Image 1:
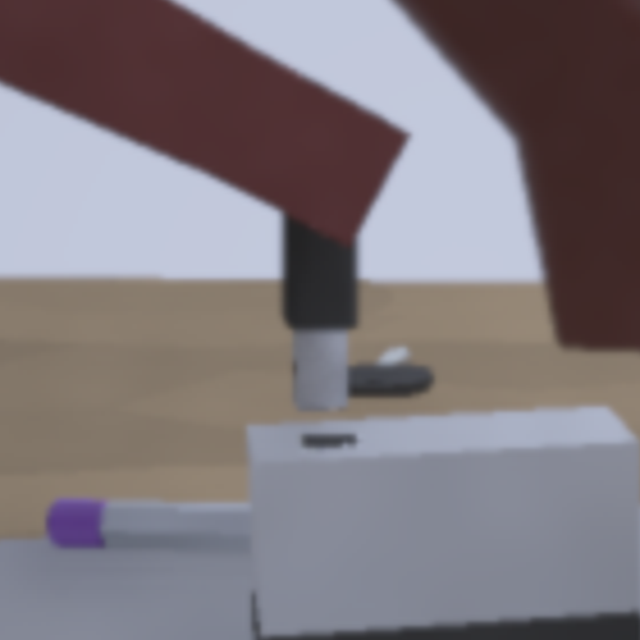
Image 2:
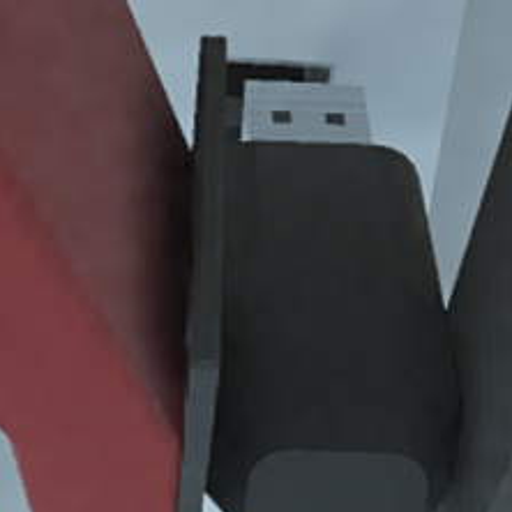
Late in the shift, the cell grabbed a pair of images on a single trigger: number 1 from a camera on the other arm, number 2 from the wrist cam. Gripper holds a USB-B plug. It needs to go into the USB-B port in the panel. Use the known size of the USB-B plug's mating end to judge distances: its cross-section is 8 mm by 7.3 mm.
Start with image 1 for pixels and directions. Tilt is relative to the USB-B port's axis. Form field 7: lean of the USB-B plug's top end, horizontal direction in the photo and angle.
Right, 2.1°
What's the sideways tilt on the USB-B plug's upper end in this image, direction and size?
Right, 2.1°
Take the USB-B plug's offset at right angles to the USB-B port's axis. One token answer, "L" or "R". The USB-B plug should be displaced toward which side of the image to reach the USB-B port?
R
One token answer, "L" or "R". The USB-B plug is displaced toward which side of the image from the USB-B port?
L
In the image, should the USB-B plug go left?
No
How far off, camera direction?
2.2 mm too far from the camera.
